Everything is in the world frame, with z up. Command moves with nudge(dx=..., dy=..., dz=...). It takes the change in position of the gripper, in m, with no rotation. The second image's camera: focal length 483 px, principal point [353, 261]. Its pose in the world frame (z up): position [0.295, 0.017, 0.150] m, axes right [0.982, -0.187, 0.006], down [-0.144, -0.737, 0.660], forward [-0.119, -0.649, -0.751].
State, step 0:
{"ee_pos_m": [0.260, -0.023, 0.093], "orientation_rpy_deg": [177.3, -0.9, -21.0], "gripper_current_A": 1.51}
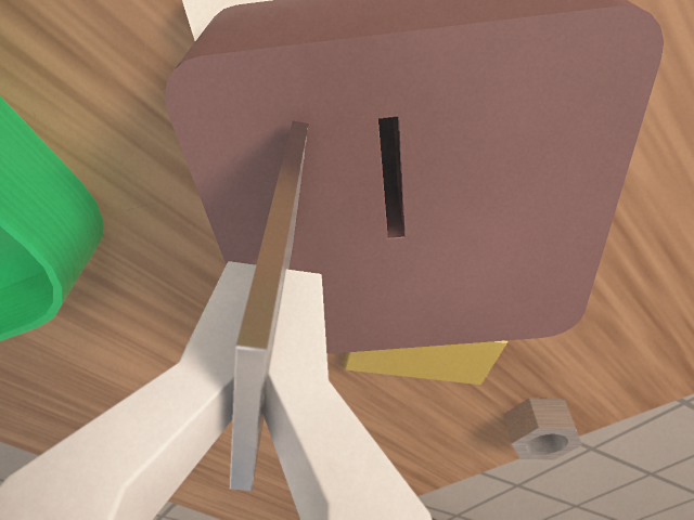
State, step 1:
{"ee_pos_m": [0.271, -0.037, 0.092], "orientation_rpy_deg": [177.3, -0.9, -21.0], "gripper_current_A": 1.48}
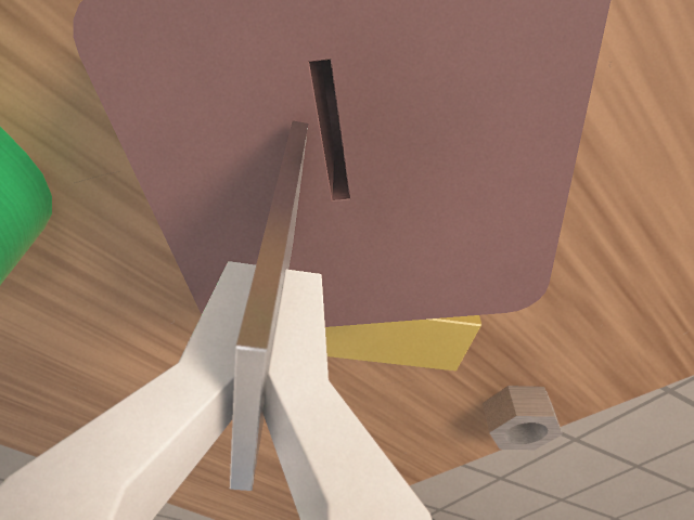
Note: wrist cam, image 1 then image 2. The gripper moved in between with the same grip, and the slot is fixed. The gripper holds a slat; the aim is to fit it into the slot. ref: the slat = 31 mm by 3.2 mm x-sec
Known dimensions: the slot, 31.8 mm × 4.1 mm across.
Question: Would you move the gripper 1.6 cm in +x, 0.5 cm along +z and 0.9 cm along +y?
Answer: nudge(dx=0.016, dy=0.009, dz=0.005)

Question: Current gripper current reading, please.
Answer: 1.48 A

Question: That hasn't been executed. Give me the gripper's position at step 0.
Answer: [0.260, -0.023, 0.093]
